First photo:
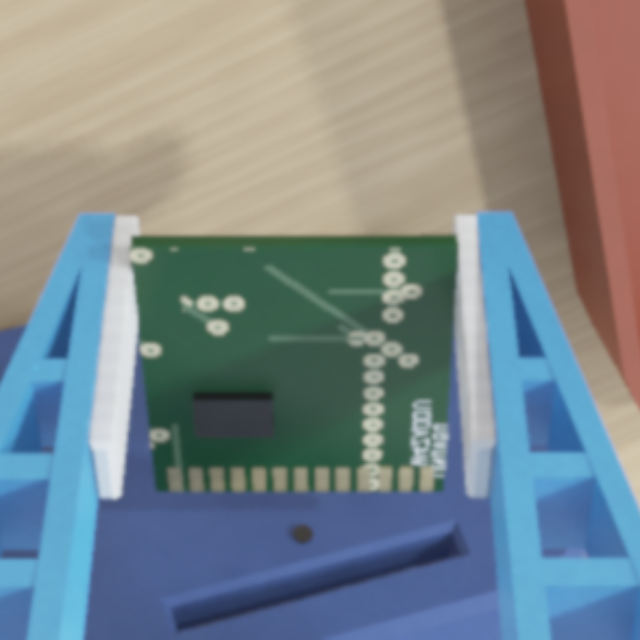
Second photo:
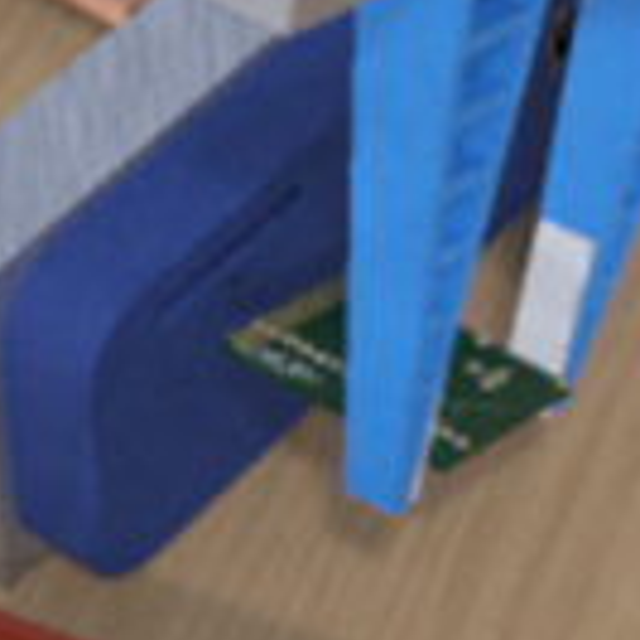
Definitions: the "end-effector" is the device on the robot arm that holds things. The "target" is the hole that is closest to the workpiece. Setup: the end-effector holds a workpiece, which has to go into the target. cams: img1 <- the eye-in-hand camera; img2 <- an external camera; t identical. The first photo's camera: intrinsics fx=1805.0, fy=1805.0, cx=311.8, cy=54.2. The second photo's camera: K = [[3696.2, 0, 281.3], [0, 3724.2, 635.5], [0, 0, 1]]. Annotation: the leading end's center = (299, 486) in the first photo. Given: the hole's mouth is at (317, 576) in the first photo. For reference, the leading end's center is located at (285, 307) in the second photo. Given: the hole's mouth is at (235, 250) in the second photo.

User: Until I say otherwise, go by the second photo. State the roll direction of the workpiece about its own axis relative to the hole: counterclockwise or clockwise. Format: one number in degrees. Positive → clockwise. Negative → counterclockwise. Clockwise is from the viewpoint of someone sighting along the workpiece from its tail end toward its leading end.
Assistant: +17

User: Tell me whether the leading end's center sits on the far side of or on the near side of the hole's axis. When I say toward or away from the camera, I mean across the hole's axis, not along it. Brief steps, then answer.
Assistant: The second photo: leading end at (285, 307), hole at (235, 250)
The first photo: leading end at (299, 486), hole at (317, 576)
Let g be the gap along the axis, d the offset away from the second photo's camera, and s the offset downward in the second photo
s ≈ 3.2 mm
In the second photo it looks 8.8 mm out along the axis: 0.88 g + 0.47 d = 8.8
In the first photo it looks -1.6 mm across the axis (right is positive): -0.83 d + 0.56 s = -1.6
Solving: g = 7.8 mm, d = 4.1 mm
Answer: Far side
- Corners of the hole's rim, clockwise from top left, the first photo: (169, 603), (451, 527), (461, 550), (176, 627)
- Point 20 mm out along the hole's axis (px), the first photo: (316, 449)
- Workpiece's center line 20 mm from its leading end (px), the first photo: (296, 351)
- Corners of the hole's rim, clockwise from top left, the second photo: (160, 307), (306, 179), (306, 195), (161, 324)
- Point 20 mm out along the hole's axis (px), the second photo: (363, 319)
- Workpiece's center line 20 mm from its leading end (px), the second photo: (414, 377)
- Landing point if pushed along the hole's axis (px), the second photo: (236, 281)
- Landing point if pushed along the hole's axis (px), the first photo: (300, 532)

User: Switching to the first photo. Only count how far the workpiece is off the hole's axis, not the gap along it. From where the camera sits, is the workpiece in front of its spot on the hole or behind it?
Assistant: behind

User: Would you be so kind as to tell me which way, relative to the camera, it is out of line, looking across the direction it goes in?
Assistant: Away from the camera
